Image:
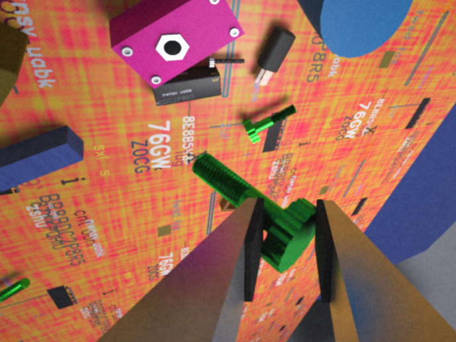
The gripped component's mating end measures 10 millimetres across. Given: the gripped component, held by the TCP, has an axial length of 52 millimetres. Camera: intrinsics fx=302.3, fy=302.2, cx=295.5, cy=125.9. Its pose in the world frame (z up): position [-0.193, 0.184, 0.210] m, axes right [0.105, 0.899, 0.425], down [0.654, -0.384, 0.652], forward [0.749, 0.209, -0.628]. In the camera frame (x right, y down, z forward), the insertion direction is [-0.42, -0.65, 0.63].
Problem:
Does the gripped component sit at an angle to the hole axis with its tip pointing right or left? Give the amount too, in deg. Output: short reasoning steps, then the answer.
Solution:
Tip at (201, 163)
50 mm back along its center line: (298, 238)
If it were straight, that would be at (239, 283)
The difference has a component of 71.2 px right
At about 3.23 px/mm, that's 71.2 / 3.23 = 22.0 mm
Its back end leans asin(22.0 / 50) = 26° that way, so its tip points left
Answer: 26 deg left
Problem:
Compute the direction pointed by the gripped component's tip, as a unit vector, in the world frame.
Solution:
[-0.05, -0.44, -0.90]
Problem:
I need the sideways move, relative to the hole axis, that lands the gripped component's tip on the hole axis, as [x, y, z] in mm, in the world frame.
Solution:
[-1.6, 4.2, 0.0]
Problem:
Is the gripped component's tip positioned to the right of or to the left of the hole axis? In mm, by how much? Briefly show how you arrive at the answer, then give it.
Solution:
Tip at (201, 163), hole at (172, 47)
Gap along the axis ≈ 90.1 mm
Pushed straight in, it lands at (166, 52)
Its miss has a component of 7.0 px left
Scale that way ≈ 1.78 px/mm
Offset = 7.0 / 1.78 = 3.9 mm
Answer: 3.9 mm left
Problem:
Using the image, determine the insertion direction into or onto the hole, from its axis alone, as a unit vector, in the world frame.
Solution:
[0.00, 0.00, -1.00]
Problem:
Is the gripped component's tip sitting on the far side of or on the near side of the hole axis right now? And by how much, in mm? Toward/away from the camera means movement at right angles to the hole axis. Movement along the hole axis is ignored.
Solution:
2.1 mm to the far side
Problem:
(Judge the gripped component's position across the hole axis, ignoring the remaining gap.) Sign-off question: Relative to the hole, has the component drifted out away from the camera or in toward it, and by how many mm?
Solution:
Out away from the camera, 2.1 mm
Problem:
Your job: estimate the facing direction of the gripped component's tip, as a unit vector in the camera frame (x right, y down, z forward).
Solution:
[-0.78, -0.45, 0.44]
